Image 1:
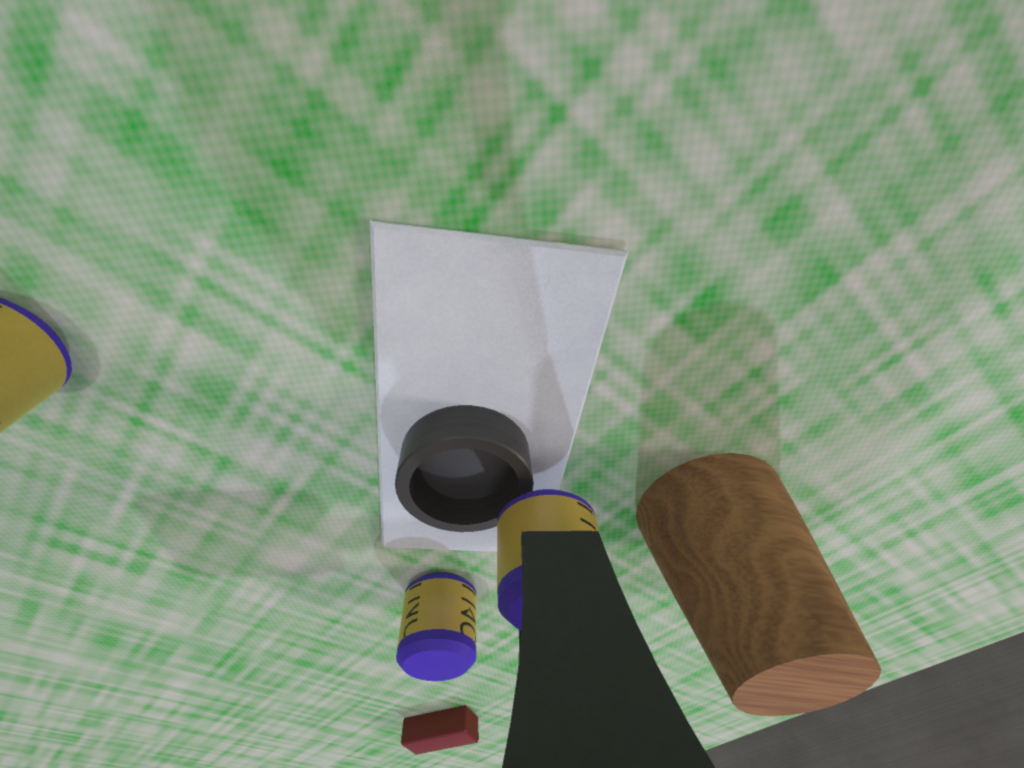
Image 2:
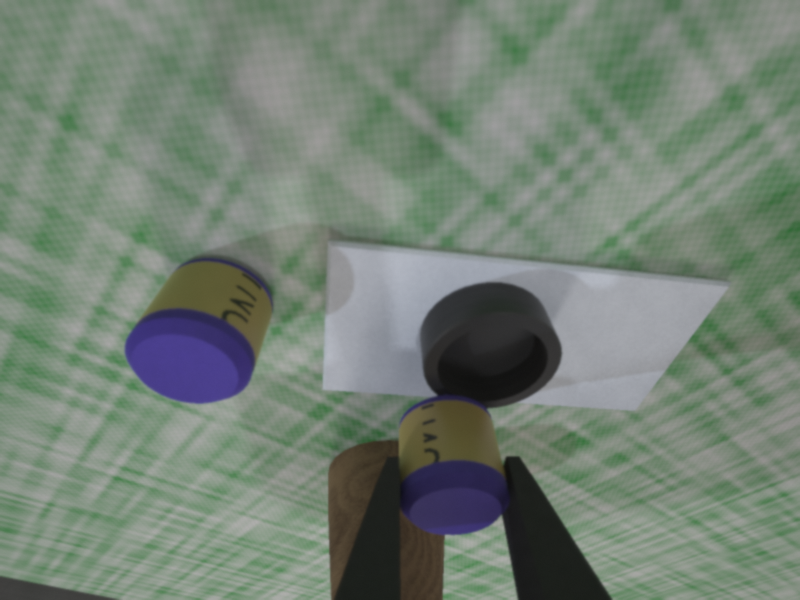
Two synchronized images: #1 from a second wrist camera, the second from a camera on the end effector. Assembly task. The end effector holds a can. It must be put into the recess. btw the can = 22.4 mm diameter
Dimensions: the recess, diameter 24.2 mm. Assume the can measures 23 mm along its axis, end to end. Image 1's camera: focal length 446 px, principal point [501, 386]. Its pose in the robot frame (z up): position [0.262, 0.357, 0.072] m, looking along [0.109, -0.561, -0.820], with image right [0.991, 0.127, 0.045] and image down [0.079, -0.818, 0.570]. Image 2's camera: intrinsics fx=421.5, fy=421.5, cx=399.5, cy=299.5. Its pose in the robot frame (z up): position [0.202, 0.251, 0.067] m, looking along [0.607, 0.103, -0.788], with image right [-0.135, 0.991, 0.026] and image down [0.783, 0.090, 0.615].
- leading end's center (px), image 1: [545, 515]
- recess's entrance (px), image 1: [464, 489]
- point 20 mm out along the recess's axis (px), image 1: [462, 572]
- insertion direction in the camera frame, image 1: [-0.04, -0.57, 0.82]
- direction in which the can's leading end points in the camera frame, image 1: [-0.01, -0.59, 0.81]
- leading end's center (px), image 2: [444, 420]
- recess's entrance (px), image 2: [492, 366]
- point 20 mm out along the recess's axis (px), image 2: [514, 447]
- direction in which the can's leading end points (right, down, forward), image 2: [-0.01, -0.59, 0.81]
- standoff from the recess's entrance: 0.5 mm
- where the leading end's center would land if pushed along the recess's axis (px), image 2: [444, 418]
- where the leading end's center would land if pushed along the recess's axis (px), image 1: [545, 513]

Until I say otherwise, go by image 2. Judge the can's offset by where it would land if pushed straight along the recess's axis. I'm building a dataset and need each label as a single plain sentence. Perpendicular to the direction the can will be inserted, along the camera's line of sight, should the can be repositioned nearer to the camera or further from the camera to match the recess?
It should be repositioned nearer to the camera.

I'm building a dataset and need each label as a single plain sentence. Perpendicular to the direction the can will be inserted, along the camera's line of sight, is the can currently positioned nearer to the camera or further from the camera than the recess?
It is positioned further from the camera.

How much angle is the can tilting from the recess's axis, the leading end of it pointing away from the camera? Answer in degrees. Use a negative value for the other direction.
+2

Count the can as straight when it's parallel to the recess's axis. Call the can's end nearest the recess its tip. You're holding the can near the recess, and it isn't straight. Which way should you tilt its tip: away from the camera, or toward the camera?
toward

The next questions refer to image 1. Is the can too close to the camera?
No.

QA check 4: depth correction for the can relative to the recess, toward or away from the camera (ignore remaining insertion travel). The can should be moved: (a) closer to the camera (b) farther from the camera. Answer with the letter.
a
